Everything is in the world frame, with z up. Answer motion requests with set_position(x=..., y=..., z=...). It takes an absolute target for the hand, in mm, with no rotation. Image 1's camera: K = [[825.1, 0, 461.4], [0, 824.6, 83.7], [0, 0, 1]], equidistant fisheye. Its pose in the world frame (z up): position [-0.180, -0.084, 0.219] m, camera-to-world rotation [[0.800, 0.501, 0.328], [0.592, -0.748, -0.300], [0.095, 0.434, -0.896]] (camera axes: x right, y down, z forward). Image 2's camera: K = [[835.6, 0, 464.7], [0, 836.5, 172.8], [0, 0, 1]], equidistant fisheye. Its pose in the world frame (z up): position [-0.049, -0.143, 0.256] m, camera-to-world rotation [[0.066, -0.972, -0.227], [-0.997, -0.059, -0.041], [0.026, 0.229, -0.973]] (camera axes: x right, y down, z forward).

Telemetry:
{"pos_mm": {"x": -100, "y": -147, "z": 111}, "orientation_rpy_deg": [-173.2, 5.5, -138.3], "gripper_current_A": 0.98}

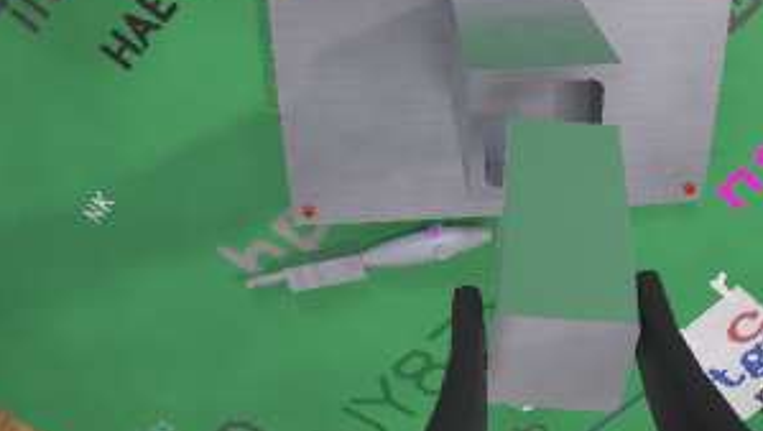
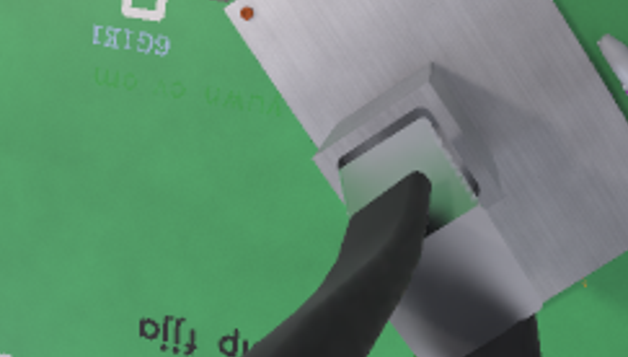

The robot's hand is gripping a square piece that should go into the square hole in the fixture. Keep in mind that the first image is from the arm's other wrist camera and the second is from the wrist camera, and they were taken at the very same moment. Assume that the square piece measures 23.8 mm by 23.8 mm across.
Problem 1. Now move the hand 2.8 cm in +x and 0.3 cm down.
set_position(x=-72, y=-147, z=108)
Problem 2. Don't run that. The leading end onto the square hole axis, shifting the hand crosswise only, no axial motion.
set_position(x=-102, y=-147, z=111)
